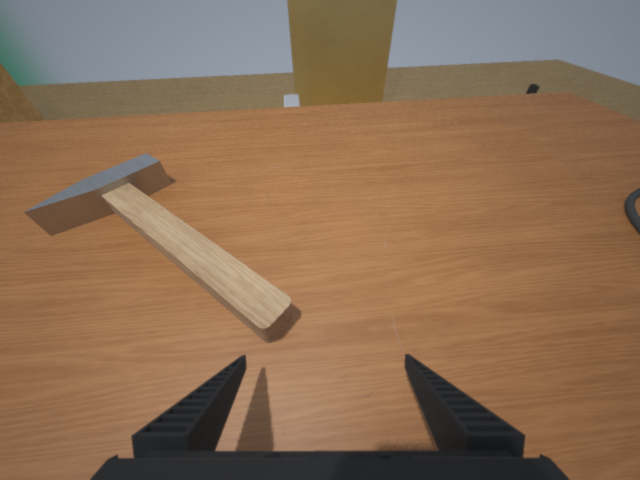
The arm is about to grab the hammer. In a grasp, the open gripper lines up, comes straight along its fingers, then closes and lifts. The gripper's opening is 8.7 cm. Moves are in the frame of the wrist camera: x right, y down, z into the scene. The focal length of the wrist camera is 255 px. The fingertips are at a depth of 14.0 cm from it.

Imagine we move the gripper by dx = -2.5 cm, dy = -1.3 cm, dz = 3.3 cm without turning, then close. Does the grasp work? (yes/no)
no

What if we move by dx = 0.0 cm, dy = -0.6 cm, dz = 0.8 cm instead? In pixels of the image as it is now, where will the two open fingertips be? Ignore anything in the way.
(250, 345) and (400, 344)

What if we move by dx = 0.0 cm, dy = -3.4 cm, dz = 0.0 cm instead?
(246, 299) and (404, 298)

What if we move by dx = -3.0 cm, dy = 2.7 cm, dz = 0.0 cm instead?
(191, 410) and (349, 410)

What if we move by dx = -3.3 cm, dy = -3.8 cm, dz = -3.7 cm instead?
(137, 312) and (352, 310)
